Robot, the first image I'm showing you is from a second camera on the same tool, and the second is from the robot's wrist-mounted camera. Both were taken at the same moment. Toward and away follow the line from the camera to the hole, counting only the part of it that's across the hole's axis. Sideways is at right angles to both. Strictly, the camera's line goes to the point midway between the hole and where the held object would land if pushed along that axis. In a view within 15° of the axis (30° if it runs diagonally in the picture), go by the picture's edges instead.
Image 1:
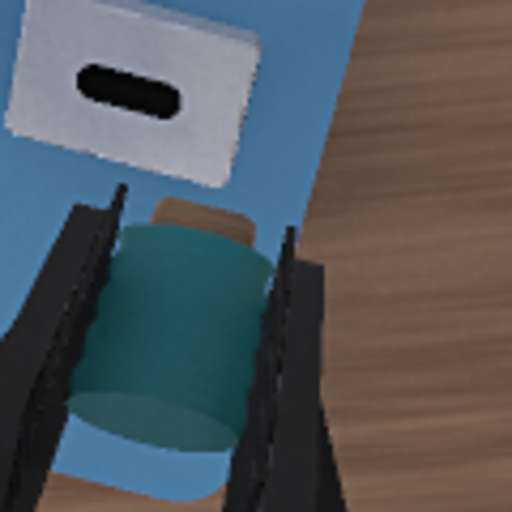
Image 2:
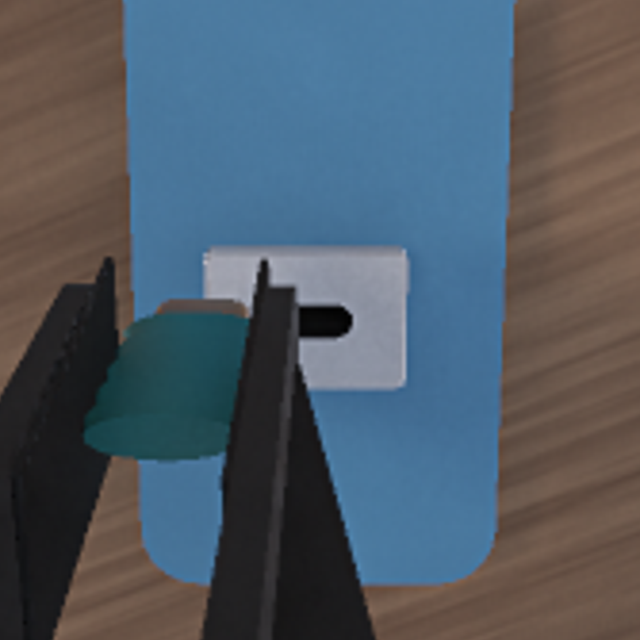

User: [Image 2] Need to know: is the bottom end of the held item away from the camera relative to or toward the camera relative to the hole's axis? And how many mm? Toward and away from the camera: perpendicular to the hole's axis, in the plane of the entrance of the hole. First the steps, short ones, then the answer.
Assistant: Image 2: tip at [203, 312], hole at [305, 321]
Image 1: tip at [205, 219], hole at [129, 91]
Let g be the gap along the axis, d the offset away from image 2's camera, and s the offset to the right in image 2
s ≈ -10.5 mm
In image 2 it looks -0.7 mm out along the axis: 0.27 g + 0.96 d + 0.11 s = -0.7
In image 1 it looks 7.2 mm out along the axis: 0.44 g - 0.89 d + 0.06 s = 7.2
Solving: g = 12.0 mm, d = -2.9 mm
Answer: Toward, 2.9 mm
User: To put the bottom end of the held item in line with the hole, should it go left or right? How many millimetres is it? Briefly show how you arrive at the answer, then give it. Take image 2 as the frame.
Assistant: Tip at [203, 312], hole at [305, 321]
Gap along the axis ≈ 11.9 mm
Pushed straight in, it lands at [210, 282]
Its miss has a component of 99.1 px left
Scale that way ≈ 9.4 px/mm
Offset = 99.1 / 9.4 = 10.5 mm
Answer: Right, 10.5 mm
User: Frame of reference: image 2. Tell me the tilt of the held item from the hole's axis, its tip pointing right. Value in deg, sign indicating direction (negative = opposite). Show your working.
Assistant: Tip at [203, 312]
30 mm back along its center line: [166, 425]
If it were straight, that would be at [177, 413]
The difference has a component of 9.9 px left
At about 12.44 px/mm, that's 9.9 / 12.44 = 0.8 mm
Its back end leans asin(0.8 / 30) = 2° that way, so its tip points right
Answer: 2
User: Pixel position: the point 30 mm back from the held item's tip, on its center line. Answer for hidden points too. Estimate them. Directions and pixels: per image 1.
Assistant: [158, 402]
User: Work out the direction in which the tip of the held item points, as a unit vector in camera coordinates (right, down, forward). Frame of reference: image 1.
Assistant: [0.06, -0.48, 0.88]
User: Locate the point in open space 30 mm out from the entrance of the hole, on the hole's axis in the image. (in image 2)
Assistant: [303, 414]
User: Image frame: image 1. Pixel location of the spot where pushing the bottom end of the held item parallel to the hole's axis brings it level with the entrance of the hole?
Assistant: [224, 160]
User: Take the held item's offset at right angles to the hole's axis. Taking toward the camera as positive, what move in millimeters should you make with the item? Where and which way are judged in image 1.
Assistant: 2.9 mm
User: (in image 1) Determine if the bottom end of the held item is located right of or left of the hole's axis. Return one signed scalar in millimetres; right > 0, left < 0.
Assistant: 10.5
